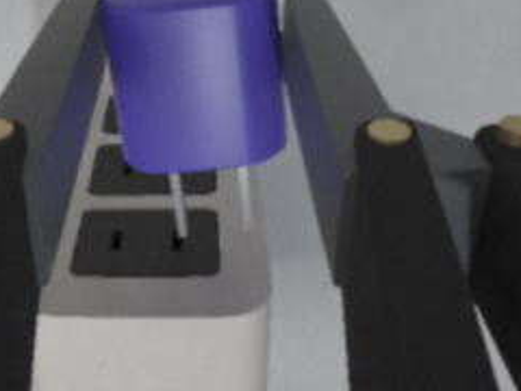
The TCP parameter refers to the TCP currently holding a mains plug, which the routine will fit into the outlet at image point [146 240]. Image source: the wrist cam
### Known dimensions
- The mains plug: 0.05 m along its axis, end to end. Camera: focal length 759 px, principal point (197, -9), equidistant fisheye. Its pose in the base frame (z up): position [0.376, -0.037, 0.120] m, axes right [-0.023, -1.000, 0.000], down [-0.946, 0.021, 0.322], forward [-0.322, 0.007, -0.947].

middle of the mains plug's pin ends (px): (215, 226)
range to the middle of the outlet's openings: 16.1 cm
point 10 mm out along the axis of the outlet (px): (144, 201)
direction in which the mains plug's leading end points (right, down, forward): [0.11, 0.94, 0.31]
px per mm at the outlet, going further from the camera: 2.9
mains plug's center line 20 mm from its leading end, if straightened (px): (214, 139)
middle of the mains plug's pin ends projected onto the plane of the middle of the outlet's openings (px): (216, 253)
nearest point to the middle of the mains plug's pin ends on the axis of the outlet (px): (145, 213)
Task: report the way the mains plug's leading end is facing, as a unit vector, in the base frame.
[-1.00, -0.09, 0.01]
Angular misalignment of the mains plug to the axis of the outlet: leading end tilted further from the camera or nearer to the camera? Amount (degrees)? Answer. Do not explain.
nearer, 1 deg
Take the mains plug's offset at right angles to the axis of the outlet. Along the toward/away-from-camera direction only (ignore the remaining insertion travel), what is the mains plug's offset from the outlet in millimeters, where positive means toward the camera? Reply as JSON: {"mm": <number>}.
{"mm": 5}
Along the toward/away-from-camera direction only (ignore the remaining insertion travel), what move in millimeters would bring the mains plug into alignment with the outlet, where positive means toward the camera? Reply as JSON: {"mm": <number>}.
{"mm": -5}
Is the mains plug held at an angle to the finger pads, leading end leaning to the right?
yes
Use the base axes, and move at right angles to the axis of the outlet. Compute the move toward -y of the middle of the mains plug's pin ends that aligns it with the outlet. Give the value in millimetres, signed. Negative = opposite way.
-14
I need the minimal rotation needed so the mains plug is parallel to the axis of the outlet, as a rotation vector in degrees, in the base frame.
[0, -1, -5]
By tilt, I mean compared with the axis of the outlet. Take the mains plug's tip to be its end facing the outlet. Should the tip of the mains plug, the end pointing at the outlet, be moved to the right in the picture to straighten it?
No
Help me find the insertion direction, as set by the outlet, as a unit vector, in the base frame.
[-1.00, 0.00, 0.00]
